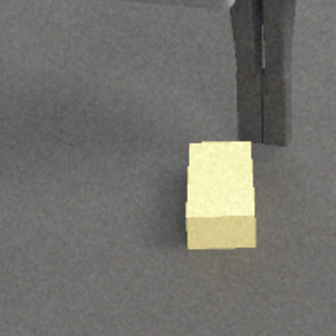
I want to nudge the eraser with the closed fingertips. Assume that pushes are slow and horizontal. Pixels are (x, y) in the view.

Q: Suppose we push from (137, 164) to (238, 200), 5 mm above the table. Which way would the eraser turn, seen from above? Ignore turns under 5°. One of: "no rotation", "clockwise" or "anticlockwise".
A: clockwise
